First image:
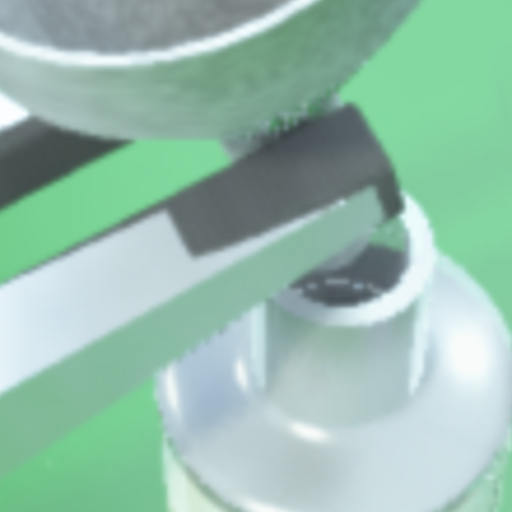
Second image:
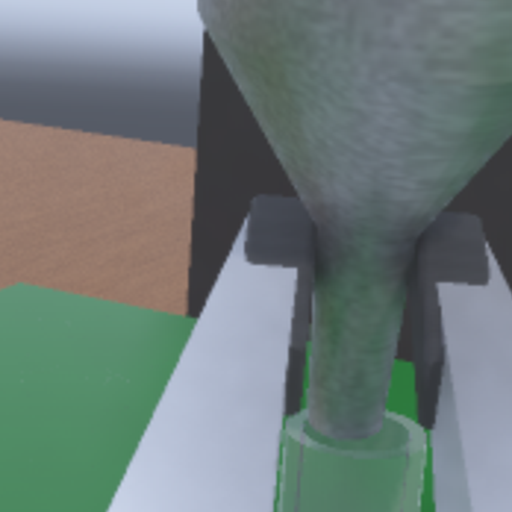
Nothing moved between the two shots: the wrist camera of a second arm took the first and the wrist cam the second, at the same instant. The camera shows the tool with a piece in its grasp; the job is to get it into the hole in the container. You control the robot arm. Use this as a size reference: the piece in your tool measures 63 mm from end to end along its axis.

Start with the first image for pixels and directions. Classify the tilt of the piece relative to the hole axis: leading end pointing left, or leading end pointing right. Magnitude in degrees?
Right, 12 degrees
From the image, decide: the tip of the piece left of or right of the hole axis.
Left
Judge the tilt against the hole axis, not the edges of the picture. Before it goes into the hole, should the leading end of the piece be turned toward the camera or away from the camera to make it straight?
toward
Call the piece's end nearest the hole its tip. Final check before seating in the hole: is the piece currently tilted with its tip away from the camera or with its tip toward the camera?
It is tilted with its tip 7° away from the camera.
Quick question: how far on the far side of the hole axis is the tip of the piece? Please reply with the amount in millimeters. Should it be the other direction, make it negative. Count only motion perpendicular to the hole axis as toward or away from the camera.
1.0
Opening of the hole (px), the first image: x=341, y=248
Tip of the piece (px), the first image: x=323, y=228
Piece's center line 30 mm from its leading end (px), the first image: x=256, y=63
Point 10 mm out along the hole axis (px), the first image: x=343, y=188
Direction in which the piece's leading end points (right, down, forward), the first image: [0.19, 0.43, 0.88]
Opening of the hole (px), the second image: x=356, y=430
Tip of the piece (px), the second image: x=344, y=417
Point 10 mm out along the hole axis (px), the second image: x=363, y=356
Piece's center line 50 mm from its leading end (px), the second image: x=388, y=43
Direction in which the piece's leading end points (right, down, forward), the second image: [-0.08, 0.90, 0.43]
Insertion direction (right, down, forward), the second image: [-0.08, 0.97, 0.21]
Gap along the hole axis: 2.0 mm
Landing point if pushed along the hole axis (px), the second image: x=343, y=432
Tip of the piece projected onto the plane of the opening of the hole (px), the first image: x=323, y=239
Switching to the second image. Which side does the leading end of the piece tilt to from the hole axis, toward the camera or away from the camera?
Away
